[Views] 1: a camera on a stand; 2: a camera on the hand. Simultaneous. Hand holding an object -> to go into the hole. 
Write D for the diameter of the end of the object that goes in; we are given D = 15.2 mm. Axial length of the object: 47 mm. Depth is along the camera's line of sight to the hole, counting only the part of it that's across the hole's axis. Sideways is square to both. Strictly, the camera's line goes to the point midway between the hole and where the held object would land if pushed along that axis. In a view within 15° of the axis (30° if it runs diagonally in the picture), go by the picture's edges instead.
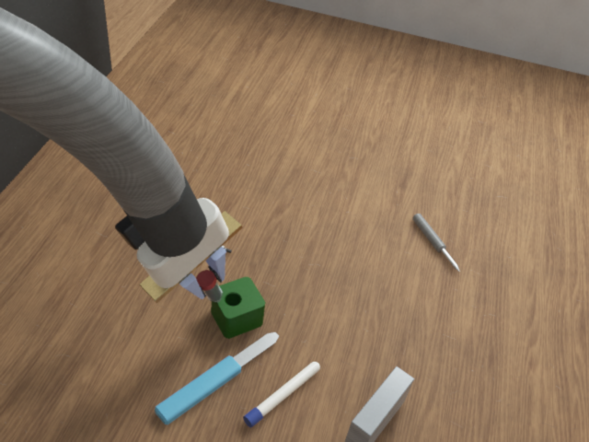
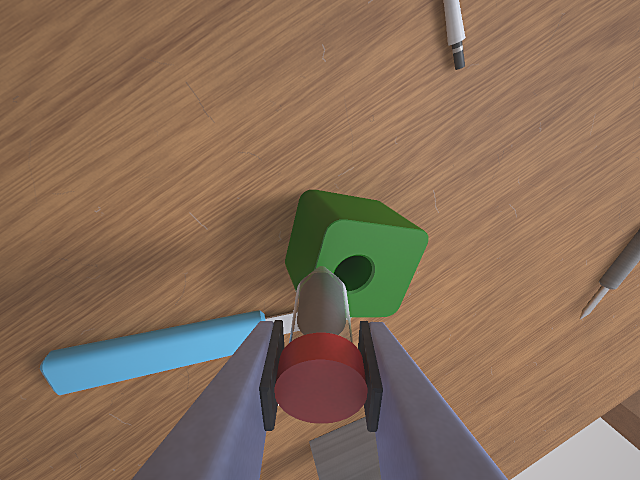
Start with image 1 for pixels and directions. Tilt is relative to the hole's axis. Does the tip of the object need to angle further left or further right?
Further left

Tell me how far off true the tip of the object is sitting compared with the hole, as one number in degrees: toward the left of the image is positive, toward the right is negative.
-15.9°

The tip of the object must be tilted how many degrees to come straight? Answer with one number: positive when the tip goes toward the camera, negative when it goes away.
+10.2°

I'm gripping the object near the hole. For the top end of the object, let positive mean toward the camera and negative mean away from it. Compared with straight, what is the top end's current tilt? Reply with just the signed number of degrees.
10.2

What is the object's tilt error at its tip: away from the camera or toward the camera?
The tip is off by 10.2° away from the camera.

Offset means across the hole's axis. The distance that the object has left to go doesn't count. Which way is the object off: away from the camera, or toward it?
toward

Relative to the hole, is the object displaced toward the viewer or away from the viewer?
Toward the viewer

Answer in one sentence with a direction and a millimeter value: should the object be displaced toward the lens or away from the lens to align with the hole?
It should be displaced 4.3 mm away from the lens.

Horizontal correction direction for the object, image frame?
right

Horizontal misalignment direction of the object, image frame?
left

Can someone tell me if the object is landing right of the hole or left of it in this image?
It's landing left of it.
